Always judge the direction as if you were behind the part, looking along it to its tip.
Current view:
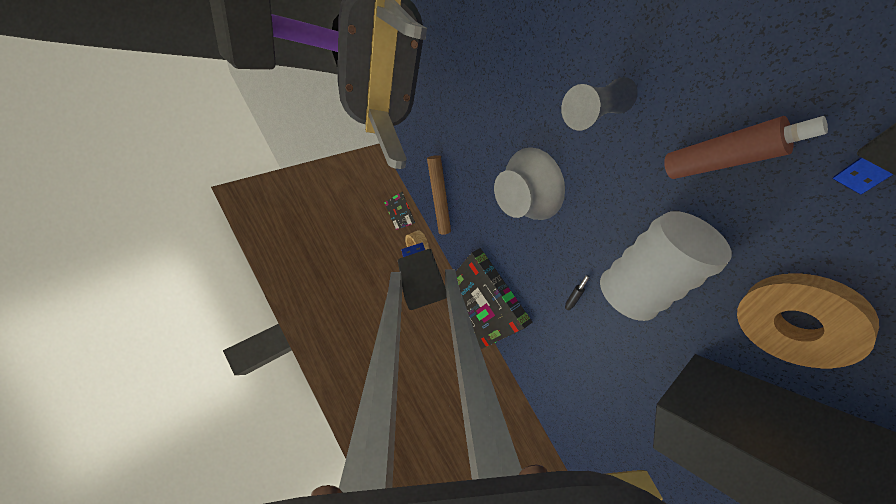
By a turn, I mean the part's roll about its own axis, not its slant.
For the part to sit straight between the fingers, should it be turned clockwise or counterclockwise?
clockwise
